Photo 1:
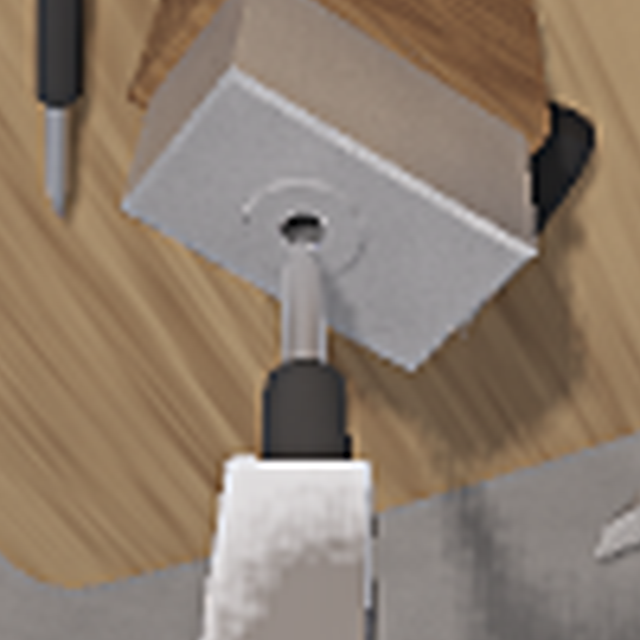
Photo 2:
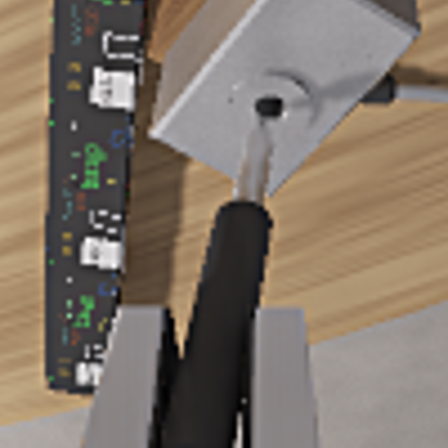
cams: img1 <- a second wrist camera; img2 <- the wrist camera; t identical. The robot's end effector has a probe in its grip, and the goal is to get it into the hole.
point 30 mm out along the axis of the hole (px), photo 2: (266, 221)
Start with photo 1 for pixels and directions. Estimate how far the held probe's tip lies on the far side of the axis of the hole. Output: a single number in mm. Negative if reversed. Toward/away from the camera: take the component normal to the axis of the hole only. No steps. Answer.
-1
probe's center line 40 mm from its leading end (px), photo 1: (307, 447)
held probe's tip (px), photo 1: (300, 241)
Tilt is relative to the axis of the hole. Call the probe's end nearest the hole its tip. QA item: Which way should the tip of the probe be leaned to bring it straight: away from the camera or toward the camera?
The tip should be leaned 5° toward the camera.
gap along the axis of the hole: 3 mm
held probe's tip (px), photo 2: (264, 120)
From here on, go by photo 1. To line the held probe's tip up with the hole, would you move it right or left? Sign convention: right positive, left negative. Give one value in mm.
0
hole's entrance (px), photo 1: (302, 233)
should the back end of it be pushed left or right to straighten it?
left
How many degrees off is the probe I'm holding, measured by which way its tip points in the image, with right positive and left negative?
-5°
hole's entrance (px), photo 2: (270, 109)
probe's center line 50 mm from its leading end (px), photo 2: (225, 307)
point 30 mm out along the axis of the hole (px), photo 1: (284, 392)
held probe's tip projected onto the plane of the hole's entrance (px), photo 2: (265, 109)
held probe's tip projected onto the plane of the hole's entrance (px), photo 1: (301, 227)
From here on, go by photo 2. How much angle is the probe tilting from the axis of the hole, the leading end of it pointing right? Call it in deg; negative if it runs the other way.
5
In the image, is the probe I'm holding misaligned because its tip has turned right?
Yes
